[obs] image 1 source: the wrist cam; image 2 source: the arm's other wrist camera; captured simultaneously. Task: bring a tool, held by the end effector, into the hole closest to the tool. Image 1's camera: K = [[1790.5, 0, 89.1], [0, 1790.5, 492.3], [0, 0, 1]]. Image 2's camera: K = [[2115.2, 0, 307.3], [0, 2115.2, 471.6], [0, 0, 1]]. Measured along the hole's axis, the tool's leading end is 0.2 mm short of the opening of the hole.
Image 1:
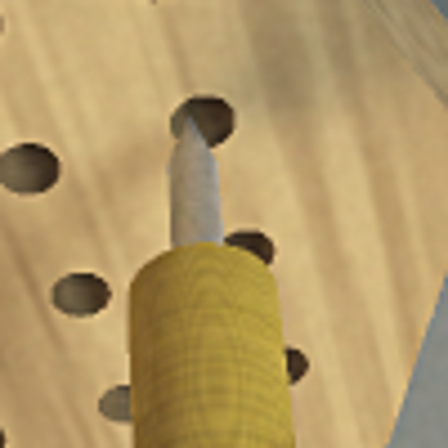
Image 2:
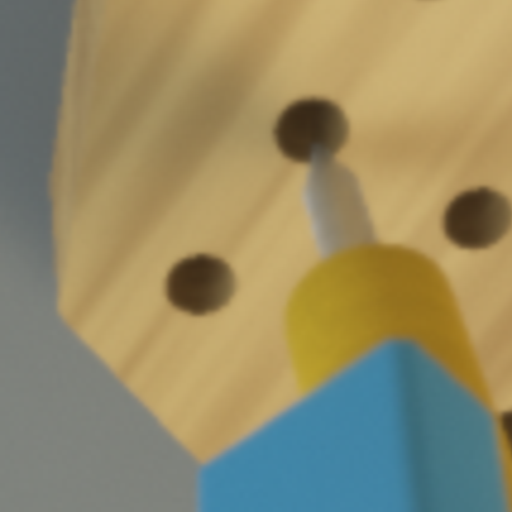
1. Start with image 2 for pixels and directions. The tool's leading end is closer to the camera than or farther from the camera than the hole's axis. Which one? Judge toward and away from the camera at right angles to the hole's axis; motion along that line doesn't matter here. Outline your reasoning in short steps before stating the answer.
Image 2: tip at [318, 146], hole at [311, 130]
Image 1: tip at [188, 120], hole at [203, 122]
Let g be the gap along the axis, d the offset away from image 2's camera, and s the offset to the right in image 2
s ≈ 0.2 mm
In image 2 it looks 1.3 mm out along the axis: 0.51 g + 0.86 d = 1.3
In image 1 it looks -0.4 mm out along the axis: 0.62 g - 0.46 d + 0.64 s = -0.4
Solving: g = 0.2 mm, d = 1.4 mm
=> Farther
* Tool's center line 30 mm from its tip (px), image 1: [207, 366]
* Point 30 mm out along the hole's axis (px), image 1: [237, 366]
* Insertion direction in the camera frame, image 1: [-0.05, -0.76, 0.65]
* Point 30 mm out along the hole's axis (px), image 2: [370, 357]
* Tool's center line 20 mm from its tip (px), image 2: [363, 294]
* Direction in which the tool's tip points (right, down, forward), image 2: [-0.15, -0.63, 0.76]
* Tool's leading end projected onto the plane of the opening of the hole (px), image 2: [317, 145]
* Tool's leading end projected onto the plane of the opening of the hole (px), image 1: [188, 119]
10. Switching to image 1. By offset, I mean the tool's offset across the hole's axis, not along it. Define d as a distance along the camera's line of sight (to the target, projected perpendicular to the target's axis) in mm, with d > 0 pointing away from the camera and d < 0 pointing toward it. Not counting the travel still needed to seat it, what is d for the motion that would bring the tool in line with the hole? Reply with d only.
0.6
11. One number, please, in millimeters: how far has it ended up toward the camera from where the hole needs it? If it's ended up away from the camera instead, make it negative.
+0.6 mm
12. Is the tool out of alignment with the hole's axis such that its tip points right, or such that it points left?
Right
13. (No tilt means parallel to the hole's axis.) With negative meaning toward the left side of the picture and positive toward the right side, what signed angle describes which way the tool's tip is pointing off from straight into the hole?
+2°
